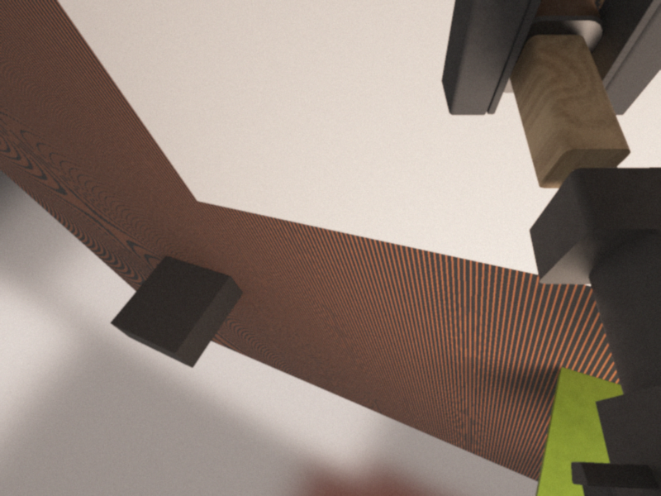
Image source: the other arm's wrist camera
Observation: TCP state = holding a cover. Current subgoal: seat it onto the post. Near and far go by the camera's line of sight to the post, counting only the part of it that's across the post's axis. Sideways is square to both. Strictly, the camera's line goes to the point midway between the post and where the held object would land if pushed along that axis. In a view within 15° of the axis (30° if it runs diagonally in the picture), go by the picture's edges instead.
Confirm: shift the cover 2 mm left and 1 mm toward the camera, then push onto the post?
Not yet. Tilt the cover's tail end 2 degrees away from the camera, pivoting on its leading end. Twist it 4 degrees clockwise, as seen from its tail end. Then make that move, and push it straight on.
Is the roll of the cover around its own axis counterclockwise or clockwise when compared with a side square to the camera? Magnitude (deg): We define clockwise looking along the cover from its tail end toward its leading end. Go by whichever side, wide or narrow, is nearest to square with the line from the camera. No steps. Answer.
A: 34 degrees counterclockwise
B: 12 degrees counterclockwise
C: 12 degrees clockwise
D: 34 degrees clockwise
D
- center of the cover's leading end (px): (607, 203)
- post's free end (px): (582, 169)
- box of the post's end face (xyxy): [535, 148, 635, 188]
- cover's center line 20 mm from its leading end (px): (643, 318)
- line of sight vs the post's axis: 59 degrees
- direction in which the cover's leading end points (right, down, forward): [0.04, -0.89, 0.46]
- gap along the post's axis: 7 mm
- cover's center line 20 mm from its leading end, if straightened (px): (648, 319)
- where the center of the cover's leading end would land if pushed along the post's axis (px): (595, 169)
